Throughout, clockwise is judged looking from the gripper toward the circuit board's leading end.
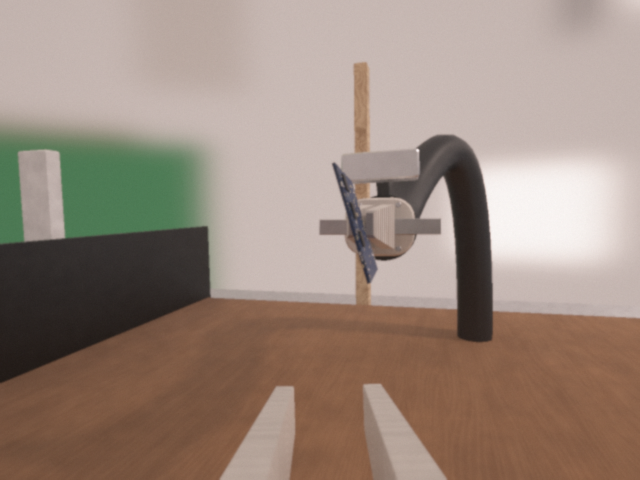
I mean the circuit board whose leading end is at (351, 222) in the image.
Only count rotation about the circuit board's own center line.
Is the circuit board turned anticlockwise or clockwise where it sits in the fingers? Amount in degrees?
16° clockwise
